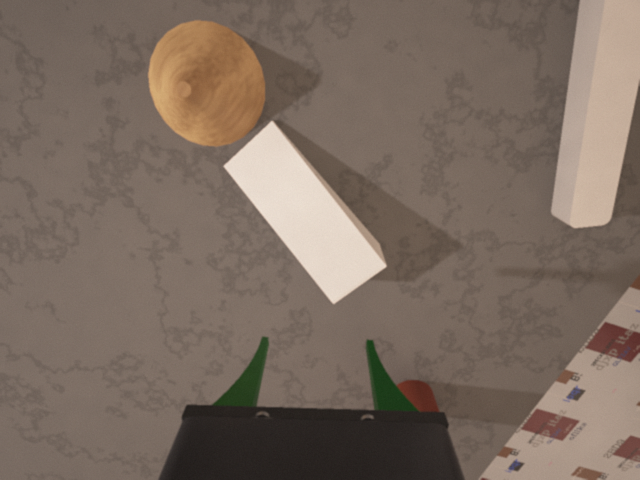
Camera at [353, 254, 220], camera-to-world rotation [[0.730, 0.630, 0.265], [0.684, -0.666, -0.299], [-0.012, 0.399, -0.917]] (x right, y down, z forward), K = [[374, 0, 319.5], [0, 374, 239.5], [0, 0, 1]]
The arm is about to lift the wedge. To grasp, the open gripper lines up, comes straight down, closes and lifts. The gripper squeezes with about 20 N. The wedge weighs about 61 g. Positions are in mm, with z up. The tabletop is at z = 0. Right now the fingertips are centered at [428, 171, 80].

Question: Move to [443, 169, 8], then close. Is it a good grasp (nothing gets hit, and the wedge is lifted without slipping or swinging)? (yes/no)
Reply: no

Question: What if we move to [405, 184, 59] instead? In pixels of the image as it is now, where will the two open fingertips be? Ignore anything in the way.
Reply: [257, 270] and [349, 272]

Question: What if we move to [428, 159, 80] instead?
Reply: [253, 354] and [348, 357]

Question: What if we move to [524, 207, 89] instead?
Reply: [467, 419] and [561, 422]

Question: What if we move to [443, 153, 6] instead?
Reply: [284, 296] and [351, 298]
